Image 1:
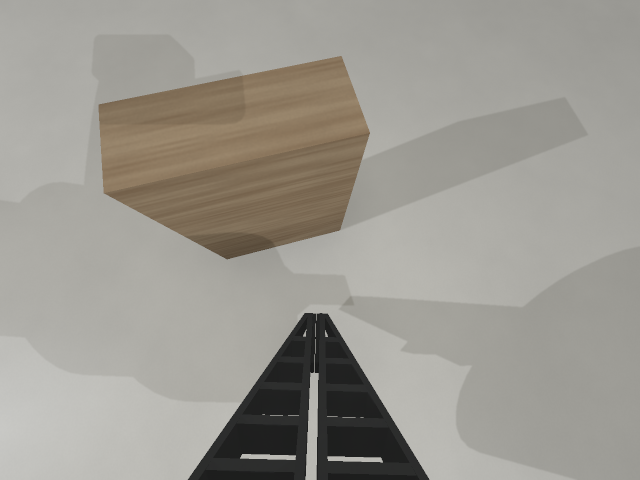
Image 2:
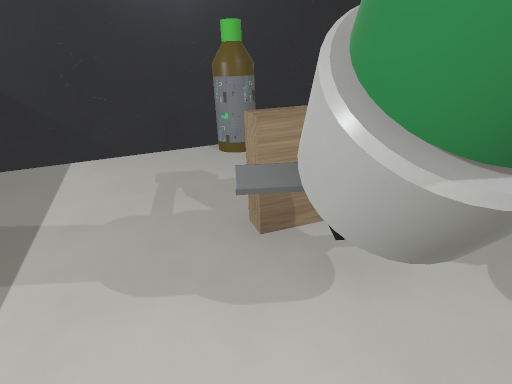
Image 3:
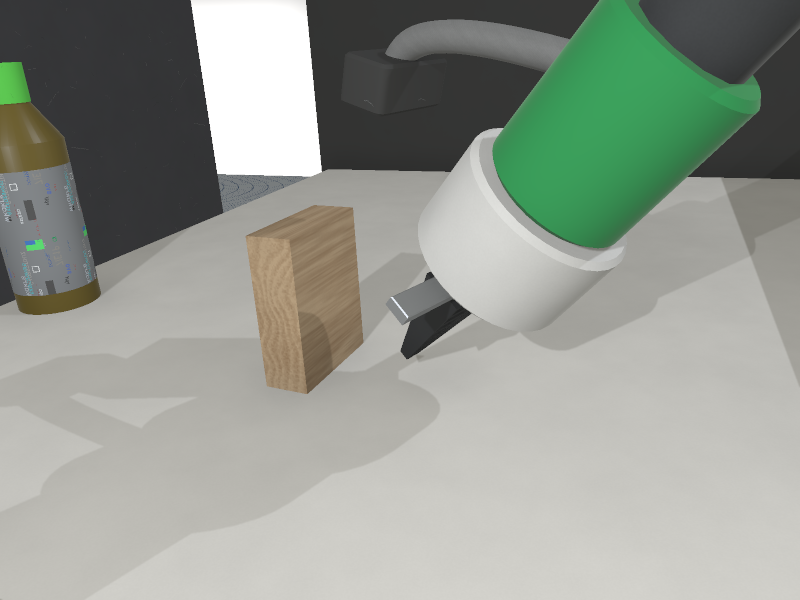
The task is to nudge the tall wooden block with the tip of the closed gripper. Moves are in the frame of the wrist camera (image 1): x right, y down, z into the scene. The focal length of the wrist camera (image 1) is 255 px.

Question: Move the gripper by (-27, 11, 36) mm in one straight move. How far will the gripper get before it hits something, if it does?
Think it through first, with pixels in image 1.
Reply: Path of the gripper's tip: (316, 318) to (274, 318)
Height above the table: 13 mm to -25 mm
After 15 mm, a finger hits the table at (292, 322).
Answer: About 15 mm

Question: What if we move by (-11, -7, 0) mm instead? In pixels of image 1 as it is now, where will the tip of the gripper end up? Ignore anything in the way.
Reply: (294, 303)

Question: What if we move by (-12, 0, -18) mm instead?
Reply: (285, 331)
